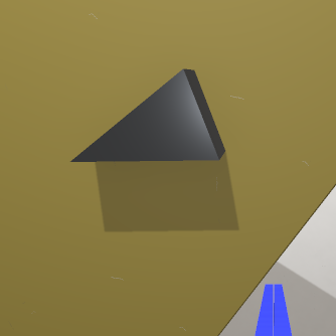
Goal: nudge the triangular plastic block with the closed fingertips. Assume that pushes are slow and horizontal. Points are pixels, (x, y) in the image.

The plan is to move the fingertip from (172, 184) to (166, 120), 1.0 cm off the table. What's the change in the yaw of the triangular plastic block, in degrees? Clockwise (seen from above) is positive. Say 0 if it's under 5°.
0

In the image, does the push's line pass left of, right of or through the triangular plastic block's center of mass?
Through it

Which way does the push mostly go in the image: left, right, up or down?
up
